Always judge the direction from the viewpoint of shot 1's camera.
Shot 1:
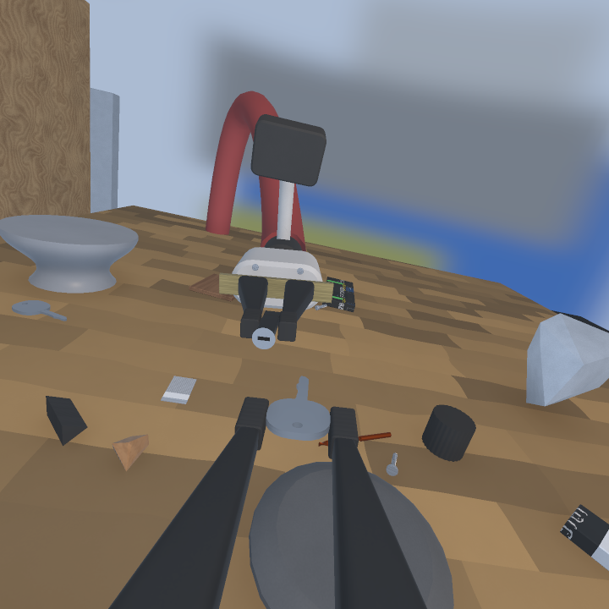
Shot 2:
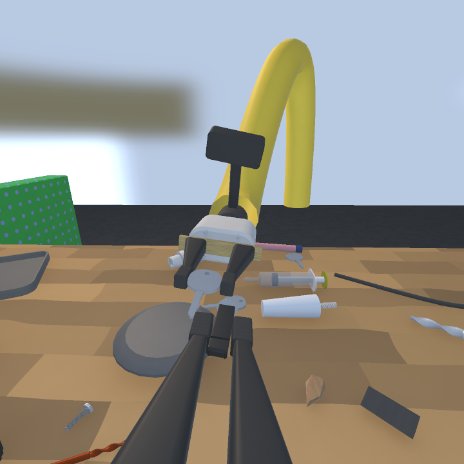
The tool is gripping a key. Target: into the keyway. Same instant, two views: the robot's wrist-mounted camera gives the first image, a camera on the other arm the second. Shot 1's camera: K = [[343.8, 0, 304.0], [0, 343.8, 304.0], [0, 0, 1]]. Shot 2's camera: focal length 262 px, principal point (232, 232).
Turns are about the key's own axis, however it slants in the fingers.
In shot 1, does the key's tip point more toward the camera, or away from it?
away
